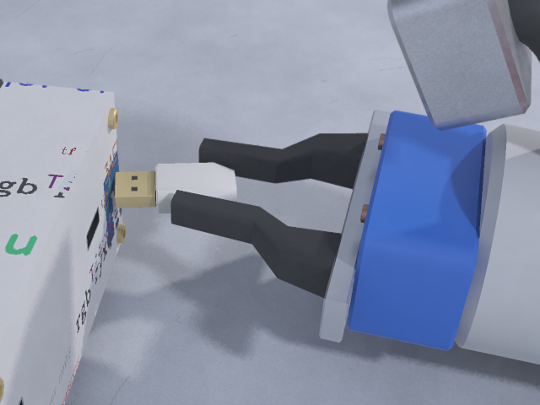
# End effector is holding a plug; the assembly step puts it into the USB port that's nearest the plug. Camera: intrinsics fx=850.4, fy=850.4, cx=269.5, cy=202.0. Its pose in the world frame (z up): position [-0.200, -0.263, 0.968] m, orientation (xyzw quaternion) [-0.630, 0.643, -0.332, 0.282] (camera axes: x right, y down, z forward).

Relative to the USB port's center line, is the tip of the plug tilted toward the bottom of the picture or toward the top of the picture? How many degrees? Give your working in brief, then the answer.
Tip at (115, 189)
30 mm back along its center line: (216, 186)
If it were straight, that would be at (215, 199)
The difference has a component of 13.4 px toward the top of the picture
At about 3.34 px/mm, that's 13.4 / 3.34 = 4.0 mm
Its rear end leans asin(4.0 / 30) = 8° that way, so its tip points toward the bottom of the picture
Final answer: down, 8°
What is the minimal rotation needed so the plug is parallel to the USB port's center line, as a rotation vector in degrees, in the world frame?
[0, 0, -12]
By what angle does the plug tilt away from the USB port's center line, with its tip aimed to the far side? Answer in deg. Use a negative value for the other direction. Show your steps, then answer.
If it were straight, the plug would be seen about 78° from end-on
It's seen about 87° from end-on
Its rear end leans 87 - 78 = 9° to the far side, so its tip points to the near side
Final answer: -9
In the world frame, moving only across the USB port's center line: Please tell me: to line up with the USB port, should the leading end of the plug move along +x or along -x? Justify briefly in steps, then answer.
Move toward the bottom of the picture ≈ 11.6 mm, along [-0.63, 0.09, -0.77]
Move to the far side ≈ -17.1 mm, along [0.76, -0.10, -0.64]
x: 11.6 × -0.63 + -17.1 × 0.76 = -20.3 mm
Final answer: -x
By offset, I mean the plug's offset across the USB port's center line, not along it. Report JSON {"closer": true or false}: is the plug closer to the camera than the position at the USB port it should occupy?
{"closer": false}
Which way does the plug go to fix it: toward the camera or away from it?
Toward the camera, 17.1 mm.
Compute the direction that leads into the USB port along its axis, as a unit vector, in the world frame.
[0.14, 0.99, 0.00]
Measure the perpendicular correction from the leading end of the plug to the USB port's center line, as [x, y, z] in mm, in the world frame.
[-20.4, 2.8, 2.1]
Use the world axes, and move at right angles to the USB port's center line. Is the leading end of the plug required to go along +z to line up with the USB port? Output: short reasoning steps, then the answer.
Move toward the bottom of the picture ≈ 11.6 mm, along [-0.63, 0.09, -0.77]
Move to the far side ≈ -17.1 mm, along [0.76, -0.10, -0.64]
z: 11.6 × -0.77 + -17.1 × -0.64 = 2.0 mm
Final answer: yes
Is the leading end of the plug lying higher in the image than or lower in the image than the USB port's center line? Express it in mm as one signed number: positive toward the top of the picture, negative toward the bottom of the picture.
11.6
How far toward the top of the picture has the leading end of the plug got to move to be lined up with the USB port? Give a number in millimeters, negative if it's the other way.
-11.6
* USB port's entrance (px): (93, 228)
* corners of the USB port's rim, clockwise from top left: (97, 207), (99, 220), (87, 249), (86, 236)
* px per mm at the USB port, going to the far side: 0.9
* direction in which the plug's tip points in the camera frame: [-0.99, 0.03, -0.12]
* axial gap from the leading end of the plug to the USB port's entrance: 1.3 mm
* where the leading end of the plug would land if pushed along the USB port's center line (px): (111, 189)
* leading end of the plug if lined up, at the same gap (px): (97, 228)
